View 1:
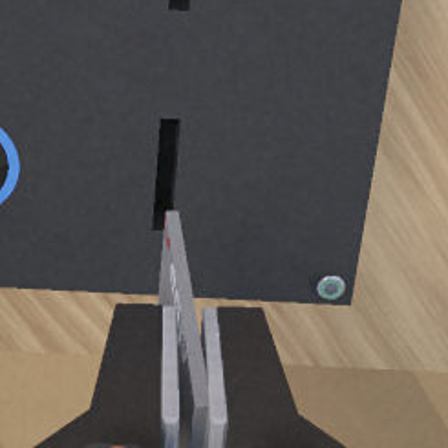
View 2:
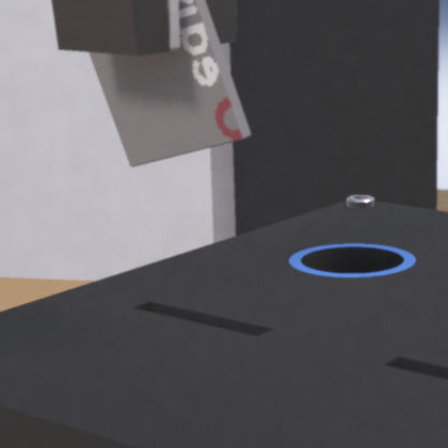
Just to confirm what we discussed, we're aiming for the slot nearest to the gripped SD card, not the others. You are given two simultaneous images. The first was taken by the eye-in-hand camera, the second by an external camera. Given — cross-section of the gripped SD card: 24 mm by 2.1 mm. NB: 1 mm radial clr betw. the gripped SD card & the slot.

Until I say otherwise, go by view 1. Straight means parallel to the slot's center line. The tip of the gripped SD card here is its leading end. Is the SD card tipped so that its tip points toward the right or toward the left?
Its tip points toward the left.

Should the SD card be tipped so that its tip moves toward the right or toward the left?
Its tip should move toward the right.

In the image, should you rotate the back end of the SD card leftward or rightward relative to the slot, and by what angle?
Leftward, 7°

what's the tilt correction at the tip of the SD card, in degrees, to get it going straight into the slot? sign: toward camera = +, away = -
-17°

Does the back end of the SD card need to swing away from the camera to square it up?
No

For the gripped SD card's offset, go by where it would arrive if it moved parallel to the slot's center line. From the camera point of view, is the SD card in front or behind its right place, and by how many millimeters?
Behind, 0.9 mm
